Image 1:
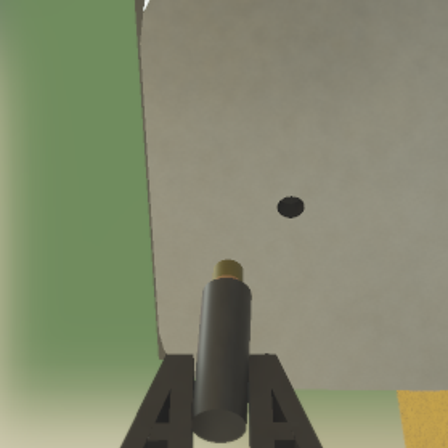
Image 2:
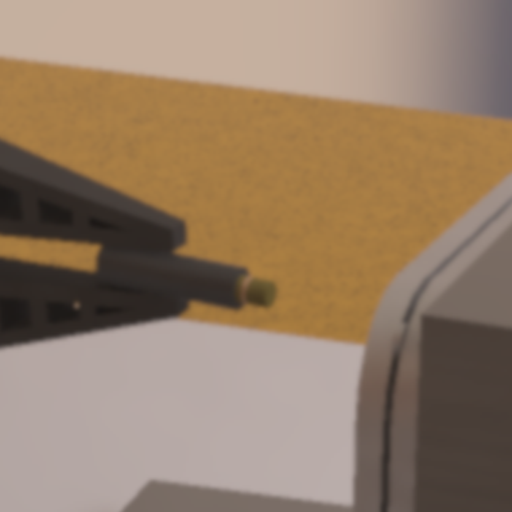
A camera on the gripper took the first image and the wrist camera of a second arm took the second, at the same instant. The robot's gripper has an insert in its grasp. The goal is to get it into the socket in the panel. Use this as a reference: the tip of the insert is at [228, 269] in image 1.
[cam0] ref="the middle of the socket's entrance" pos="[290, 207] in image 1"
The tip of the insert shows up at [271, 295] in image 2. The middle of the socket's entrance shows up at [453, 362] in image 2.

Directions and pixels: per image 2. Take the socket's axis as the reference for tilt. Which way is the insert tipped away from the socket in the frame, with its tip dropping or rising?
dropping

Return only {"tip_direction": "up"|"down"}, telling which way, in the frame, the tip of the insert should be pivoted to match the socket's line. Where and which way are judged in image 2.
{"tip_direction": "up"}

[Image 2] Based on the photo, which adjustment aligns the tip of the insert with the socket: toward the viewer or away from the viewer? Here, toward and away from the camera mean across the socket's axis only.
Away

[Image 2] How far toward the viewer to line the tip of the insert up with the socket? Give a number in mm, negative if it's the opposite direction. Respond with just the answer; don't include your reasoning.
-14

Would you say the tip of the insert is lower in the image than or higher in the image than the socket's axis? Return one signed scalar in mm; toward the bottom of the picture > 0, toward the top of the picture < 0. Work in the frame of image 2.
-6

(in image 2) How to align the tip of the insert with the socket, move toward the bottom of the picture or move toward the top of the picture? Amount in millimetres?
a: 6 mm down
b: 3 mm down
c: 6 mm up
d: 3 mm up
a
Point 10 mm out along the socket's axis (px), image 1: [292, 243]
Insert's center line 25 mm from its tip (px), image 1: [220, 398]
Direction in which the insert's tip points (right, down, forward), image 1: [0.03, -0.74, 0.68]
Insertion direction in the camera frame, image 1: [0.00, -0.71, 0.70]
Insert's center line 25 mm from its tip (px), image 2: [132, 267]
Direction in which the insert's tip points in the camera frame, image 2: [0.96, 0.21, -0.17]
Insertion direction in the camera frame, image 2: [0.98, 0.16, -0.14]
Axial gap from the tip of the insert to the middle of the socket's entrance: 28 mm
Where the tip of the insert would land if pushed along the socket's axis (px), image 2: [437, 320]
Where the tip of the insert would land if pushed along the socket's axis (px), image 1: [230, 158]

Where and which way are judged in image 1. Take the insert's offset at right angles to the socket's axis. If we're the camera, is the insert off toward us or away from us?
toward us
